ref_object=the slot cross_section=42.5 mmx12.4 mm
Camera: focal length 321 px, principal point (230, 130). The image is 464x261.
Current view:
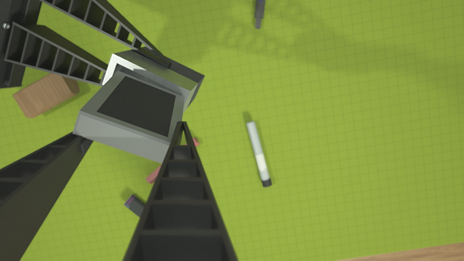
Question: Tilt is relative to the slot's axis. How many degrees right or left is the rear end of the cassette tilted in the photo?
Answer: 10° right.
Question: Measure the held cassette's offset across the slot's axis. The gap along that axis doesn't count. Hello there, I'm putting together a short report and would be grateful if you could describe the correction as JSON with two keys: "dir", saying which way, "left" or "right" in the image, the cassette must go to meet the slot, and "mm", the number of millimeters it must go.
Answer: {"dir": "left", "mm": 3}
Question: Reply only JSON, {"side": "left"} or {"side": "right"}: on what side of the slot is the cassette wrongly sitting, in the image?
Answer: {"side": "right"}
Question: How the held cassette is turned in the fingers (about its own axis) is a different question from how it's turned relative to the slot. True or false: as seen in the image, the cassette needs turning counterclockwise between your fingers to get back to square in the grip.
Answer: True
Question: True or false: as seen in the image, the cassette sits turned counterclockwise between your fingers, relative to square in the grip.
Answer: False
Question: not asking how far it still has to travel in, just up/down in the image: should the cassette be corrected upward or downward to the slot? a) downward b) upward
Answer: b
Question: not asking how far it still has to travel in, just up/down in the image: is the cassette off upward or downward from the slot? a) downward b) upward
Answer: a
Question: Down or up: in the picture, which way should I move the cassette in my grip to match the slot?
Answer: up
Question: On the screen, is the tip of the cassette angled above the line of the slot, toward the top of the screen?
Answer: Yes
